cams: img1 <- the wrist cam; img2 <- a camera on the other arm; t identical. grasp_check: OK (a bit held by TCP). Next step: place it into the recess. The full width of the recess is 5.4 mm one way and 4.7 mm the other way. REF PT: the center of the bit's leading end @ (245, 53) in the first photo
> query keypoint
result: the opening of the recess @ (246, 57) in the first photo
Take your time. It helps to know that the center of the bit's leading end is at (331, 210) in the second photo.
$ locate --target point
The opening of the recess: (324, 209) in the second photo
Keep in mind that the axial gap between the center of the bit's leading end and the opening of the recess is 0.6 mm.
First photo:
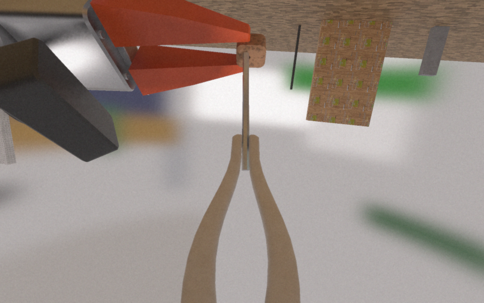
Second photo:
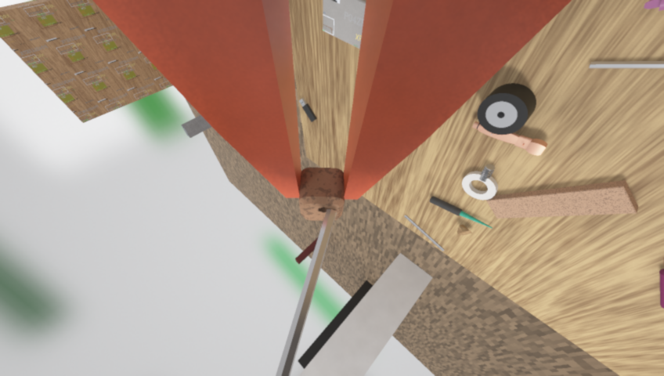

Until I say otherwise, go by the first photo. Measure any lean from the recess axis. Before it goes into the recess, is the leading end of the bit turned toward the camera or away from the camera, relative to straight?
toward

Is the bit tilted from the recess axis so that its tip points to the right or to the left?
left

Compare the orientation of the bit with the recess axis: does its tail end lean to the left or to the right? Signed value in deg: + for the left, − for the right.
-2

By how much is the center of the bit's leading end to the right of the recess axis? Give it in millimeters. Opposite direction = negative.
-1

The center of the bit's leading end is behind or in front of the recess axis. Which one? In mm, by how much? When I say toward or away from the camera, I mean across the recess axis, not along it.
3 mm in front

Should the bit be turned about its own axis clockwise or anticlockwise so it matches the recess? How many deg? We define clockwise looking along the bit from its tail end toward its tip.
Can't tell exactly from this view: somewhere between 12 degrees clockwise and 25 degrees anticlockwise. I'd look again from closer, or from another side.
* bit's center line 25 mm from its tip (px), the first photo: (245, 84)
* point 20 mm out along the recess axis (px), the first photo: (245, 76)
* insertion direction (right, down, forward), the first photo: [0.03, -0.86, 0.51]
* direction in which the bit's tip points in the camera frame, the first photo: [0.01, -0.96, 0.27]
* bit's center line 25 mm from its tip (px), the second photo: (314, 270)
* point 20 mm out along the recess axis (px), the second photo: (322, 258)
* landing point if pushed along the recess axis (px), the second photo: (331, 209)
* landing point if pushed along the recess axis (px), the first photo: (246, 53)
